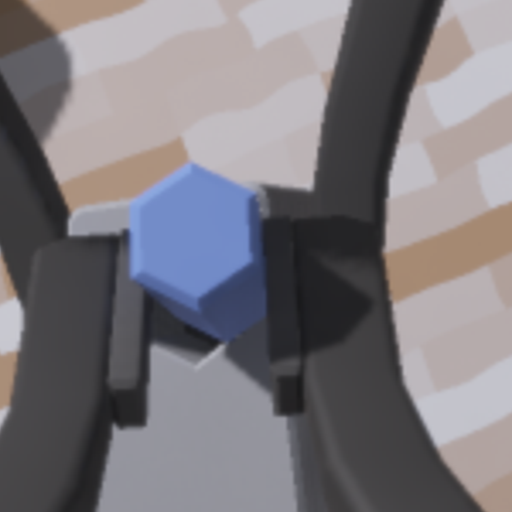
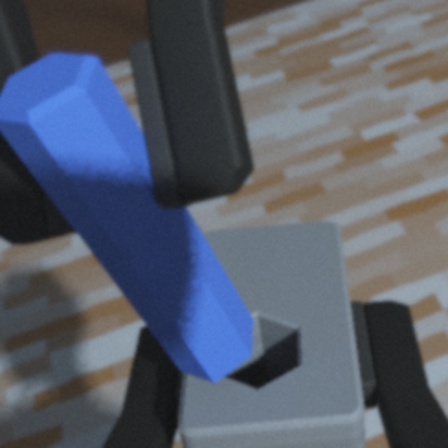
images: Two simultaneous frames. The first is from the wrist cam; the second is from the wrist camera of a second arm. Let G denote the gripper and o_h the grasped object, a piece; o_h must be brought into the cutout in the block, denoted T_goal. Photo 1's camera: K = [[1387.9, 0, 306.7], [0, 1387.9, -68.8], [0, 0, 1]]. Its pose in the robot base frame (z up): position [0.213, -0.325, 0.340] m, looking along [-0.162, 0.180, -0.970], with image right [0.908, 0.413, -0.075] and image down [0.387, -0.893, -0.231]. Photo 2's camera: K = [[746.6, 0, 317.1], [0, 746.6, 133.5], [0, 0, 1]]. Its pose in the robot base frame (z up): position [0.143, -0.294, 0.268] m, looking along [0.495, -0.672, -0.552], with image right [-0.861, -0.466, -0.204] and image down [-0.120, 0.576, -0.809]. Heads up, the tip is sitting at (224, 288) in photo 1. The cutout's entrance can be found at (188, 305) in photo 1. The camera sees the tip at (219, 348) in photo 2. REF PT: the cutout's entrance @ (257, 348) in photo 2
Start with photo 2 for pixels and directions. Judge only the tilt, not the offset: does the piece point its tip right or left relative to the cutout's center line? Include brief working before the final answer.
Tip at (219, 348)
30 mm back along its center line: (109, 183)
If it were straight, that would be at (182, 153)
The difference has a component of 76.1 px left
At about 10.03 px/mm, that's 76.1 / 10.03 = 7.6 mm
Its rear end leans asin(7.6 / 30) = 15° that way, so its tip points right
Final answer: right
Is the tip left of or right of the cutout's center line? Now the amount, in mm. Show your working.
Tip at (219, 348), cutout at (257, 348)
Gap along the axis ≈ 2.0 mm
Pushed straight in, it lands at (221, 358)
Its miss has a component of 37.2 px left
Scale that way ≈ 7.92 px/mm
Offset = 37.2 / 7.92 = 4.7 mm
Final answer: left, 4.7 mm
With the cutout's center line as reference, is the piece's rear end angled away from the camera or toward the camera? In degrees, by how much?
toward, 3°
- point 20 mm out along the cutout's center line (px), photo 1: (121, 317)
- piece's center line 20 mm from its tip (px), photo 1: (213, 267)
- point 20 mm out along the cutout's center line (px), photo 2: (239, 229)
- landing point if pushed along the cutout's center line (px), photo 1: (229, 287)
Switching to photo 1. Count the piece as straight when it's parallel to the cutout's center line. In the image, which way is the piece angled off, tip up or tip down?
Tip down
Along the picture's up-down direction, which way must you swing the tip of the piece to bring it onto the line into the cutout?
Upward
